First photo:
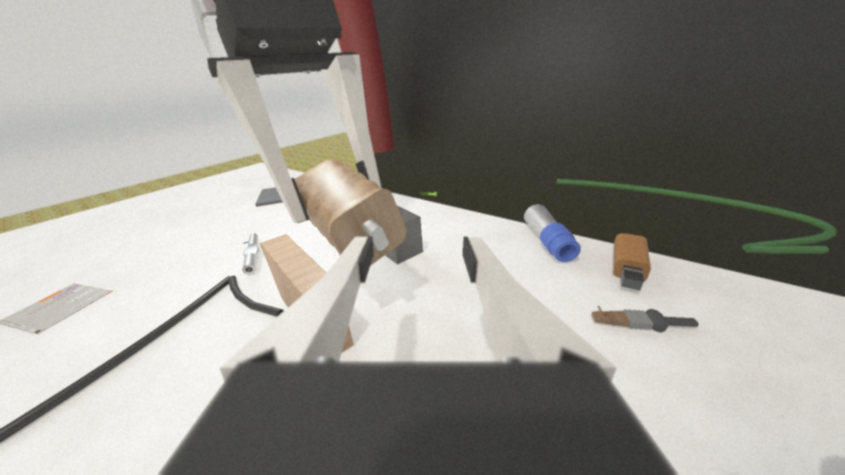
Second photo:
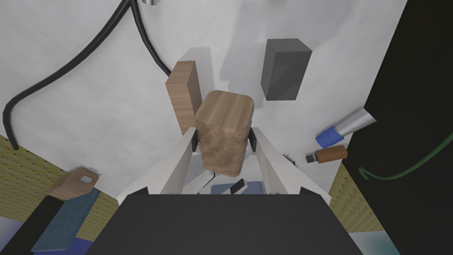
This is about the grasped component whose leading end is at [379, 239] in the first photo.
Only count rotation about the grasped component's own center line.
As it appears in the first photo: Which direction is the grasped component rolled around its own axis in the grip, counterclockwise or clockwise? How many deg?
17 deg counterclockwise
